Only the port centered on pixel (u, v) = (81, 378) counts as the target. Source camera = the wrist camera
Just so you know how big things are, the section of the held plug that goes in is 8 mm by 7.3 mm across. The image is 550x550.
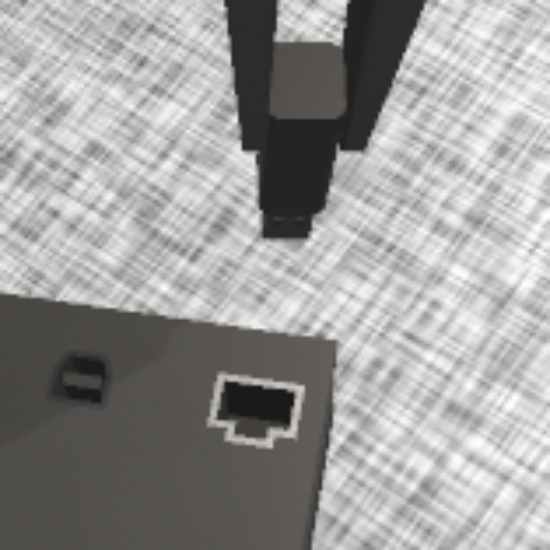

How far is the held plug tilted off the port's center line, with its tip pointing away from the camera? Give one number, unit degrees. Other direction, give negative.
+1

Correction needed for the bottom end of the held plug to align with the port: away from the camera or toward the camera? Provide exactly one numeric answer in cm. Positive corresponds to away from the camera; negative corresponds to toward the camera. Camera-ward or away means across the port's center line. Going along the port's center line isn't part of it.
-2.13

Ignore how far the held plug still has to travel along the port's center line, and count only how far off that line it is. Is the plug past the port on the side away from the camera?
Yes

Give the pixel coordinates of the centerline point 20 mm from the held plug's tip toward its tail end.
[295, 151]

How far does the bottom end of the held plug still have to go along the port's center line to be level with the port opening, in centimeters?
0.05 cm

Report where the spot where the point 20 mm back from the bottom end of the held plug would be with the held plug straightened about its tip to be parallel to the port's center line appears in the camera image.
[284, 151]

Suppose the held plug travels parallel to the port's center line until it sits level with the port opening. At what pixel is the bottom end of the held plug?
[284, 223]
